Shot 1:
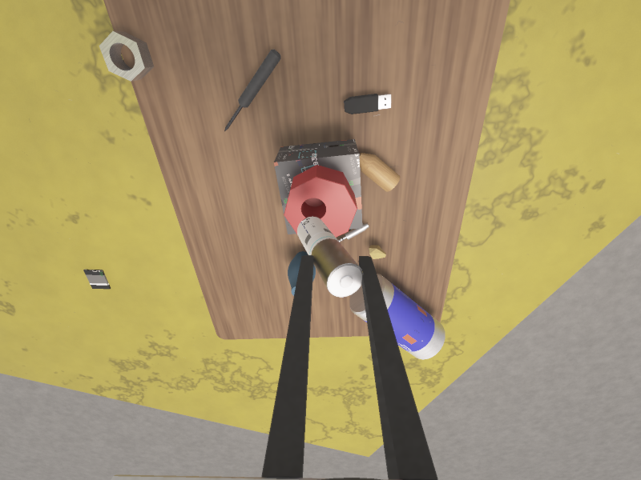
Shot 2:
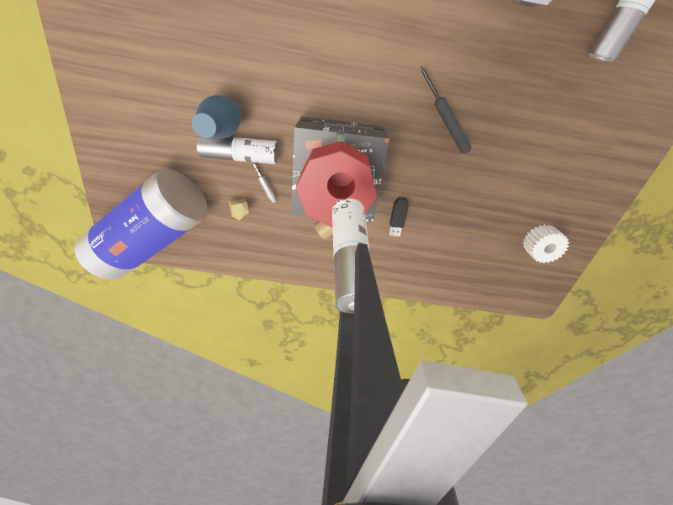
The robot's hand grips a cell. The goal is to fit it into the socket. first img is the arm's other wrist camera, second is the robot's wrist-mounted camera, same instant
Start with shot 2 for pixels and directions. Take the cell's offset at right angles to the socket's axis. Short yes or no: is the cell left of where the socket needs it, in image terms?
No
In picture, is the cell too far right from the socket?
Yes
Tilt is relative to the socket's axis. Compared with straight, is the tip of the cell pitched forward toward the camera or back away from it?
The tip is pitched forward toward the camera.
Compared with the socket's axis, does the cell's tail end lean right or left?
Right
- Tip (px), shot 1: [311, 229]
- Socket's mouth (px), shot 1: [313, 209]
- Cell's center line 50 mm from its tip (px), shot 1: [333, 262]
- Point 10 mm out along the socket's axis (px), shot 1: [313, 214]
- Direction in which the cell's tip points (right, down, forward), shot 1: [-0.29, -0.40, 0.87]
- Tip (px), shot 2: [348, 210]
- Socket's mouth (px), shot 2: [341, 186]
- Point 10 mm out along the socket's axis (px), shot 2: [341, 190]
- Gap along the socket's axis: 42 mm
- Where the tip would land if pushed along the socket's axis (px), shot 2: [347, 186]
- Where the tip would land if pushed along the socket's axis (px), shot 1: [313, 204]
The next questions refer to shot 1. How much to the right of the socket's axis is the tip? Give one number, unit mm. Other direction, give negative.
-1
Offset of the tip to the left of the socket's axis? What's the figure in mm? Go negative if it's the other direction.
1
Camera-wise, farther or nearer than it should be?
Nearer
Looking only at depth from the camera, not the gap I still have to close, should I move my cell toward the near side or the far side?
Toward the far side.
